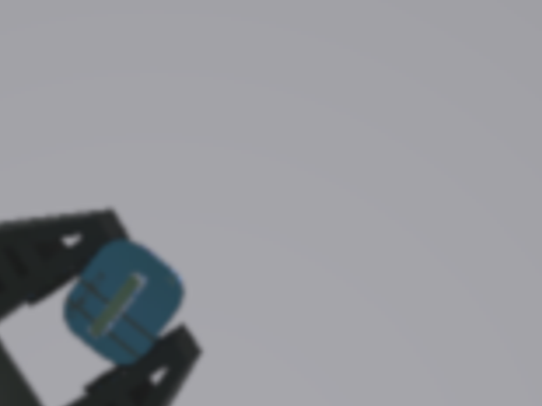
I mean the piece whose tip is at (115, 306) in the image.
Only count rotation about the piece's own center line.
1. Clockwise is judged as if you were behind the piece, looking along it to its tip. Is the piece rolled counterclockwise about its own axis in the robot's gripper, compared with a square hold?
no
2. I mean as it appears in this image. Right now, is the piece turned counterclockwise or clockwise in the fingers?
counterclockwise
